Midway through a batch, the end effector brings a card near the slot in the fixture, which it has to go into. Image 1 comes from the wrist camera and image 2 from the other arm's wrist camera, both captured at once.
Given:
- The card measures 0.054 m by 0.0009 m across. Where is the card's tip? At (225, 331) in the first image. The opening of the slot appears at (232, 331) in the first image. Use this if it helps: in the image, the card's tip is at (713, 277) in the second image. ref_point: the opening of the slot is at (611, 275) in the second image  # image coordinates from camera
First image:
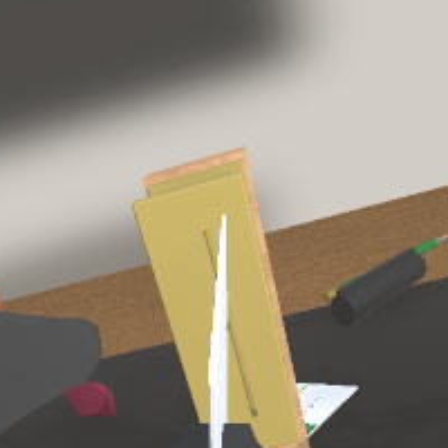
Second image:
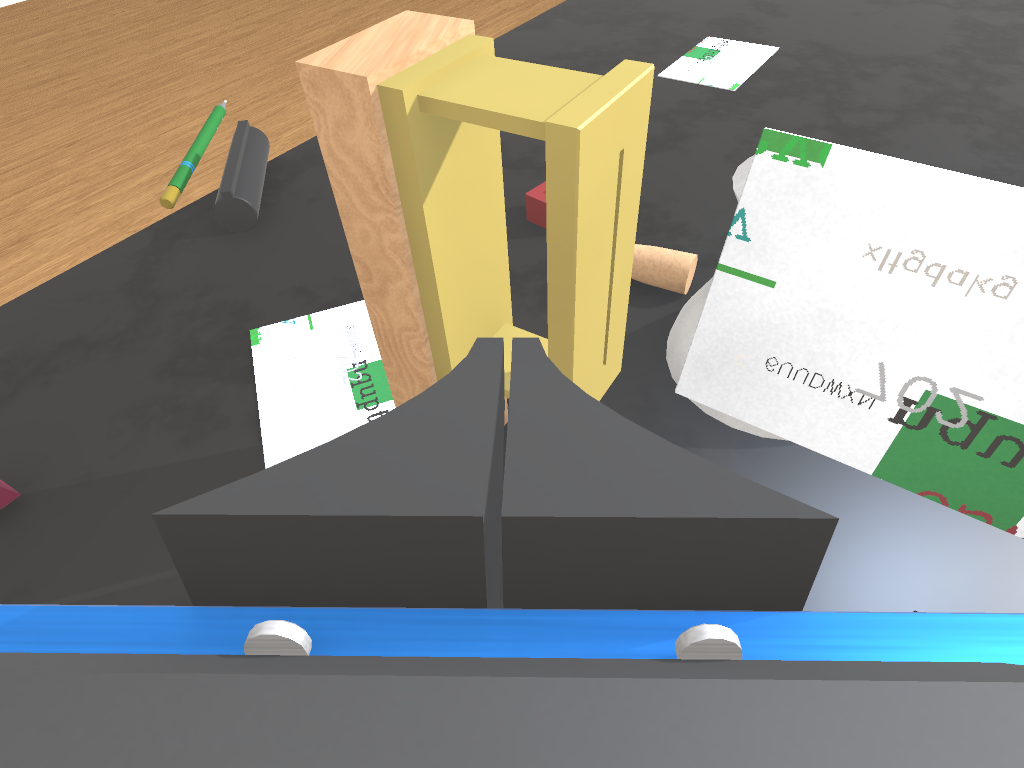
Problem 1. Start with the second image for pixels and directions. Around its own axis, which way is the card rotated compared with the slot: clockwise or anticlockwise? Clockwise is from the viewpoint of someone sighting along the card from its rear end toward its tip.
clockwise
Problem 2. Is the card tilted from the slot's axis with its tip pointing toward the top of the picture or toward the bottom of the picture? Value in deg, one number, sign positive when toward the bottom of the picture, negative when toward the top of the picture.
-2
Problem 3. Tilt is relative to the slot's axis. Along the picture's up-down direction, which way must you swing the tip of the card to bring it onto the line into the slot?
Downward
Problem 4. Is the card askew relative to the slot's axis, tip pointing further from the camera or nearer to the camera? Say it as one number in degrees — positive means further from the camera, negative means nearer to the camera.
-1
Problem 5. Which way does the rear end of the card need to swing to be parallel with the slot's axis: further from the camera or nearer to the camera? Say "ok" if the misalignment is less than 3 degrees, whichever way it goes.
ok
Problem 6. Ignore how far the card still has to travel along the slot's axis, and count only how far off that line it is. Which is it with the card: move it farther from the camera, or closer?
Move it farther from the camera, 4 mm.
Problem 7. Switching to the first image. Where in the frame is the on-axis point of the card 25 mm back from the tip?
(223, 374)
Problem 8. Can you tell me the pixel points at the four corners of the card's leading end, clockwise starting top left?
(222, 220), (226, 220), (227, 423), (224, 423)
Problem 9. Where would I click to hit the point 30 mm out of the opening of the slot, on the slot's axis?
(231, 371)
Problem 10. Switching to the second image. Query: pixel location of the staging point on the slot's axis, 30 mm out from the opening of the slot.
(754, 320)
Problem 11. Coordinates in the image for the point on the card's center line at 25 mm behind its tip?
(852, 324)
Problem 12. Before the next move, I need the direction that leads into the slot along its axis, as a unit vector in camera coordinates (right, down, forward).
[-0.84, -0.36, 0.40]
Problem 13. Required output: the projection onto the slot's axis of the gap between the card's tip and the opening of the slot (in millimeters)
21
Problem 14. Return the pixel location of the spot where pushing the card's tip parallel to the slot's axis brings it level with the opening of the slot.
(613, 247)
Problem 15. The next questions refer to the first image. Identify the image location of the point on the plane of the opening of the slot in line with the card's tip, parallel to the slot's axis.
(226, 307)
